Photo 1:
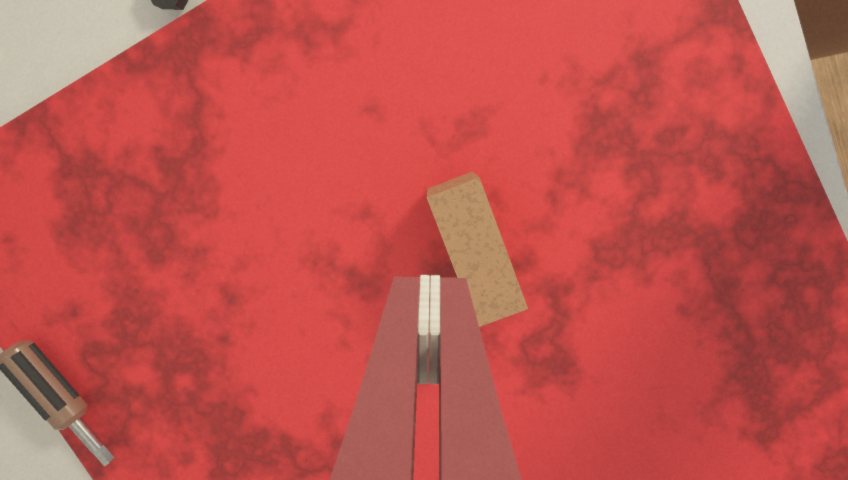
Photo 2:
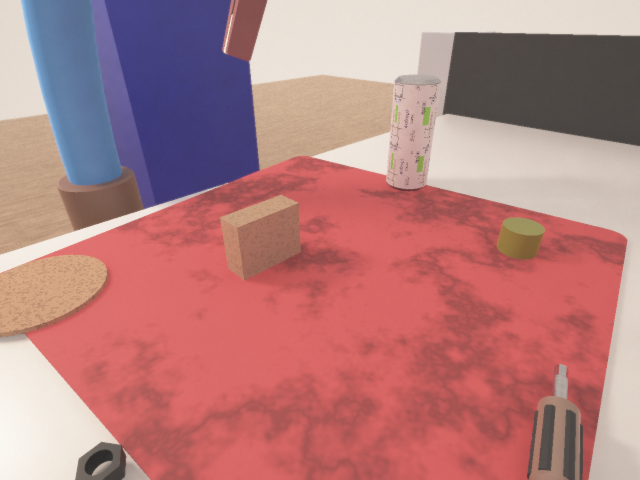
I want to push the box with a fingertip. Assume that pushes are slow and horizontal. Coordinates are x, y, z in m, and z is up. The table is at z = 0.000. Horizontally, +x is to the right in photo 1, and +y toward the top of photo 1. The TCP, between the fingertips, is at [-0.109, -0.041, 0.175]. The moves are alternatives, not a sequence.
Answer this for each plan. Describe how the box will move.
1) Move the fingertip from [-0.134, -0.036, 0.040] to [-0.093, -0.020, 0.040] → It slides, and turns clockwise by about 40° (seen from above).
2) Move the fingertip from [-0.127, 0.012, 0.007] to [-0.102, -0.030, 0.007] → It slides along with almost no turn.
